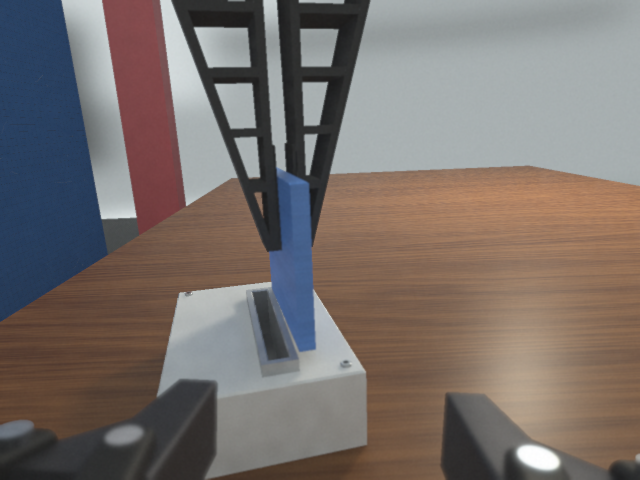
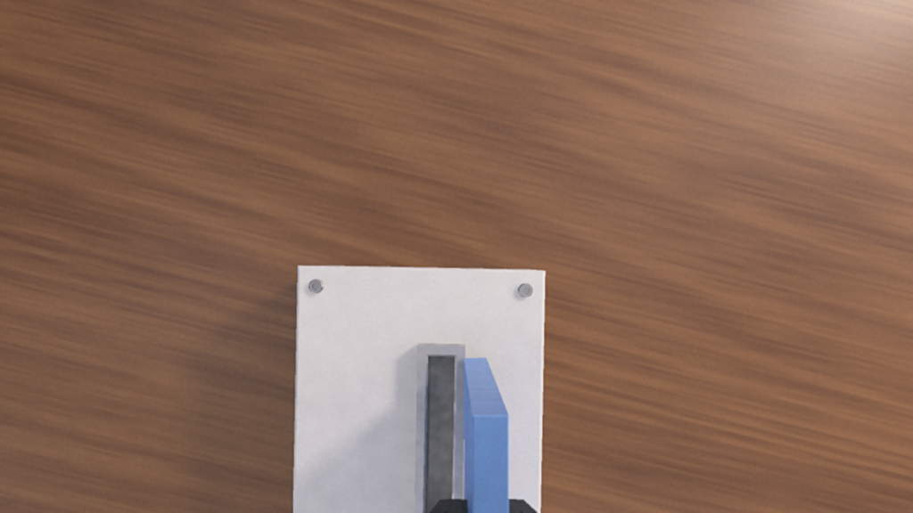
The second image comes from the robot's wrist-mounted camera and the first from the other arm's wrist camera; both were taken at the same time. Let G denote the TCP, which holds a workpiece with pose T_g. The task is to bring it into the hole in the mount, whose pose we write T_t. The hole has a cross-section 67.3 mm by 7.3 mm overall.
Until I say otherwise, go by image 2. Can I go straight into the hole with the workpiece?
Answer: No. Move the workpiece 9.7 mm to the left. Then guide it straight in.
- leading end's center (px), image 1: [290, 314]
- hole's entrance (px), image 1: [267, 318]
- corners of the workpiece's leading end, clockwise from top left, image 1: [271, 288], [283, 287], [316, 349], [299, 352]
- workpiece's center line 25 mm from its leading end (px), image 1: [286, 257]
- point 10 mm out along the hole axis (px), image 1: [265, 296]
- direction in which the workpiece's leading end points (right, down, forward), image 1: [0.03, 0.96, 0.27]
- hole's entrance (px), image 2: [438, 482]
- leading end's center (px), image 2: [475, 480]
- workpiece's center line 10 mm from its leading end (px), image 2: [476, 496]
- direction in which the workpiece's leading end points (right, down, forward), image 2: [-0.01, 0.00, 1.00]
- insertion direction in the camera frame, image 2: [0.00, 0.00, 1.00]
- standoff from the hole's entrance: 0.2 mm
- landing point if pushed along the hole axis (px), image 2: [475, 480]
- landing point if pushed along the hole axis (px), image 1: [290, 314]
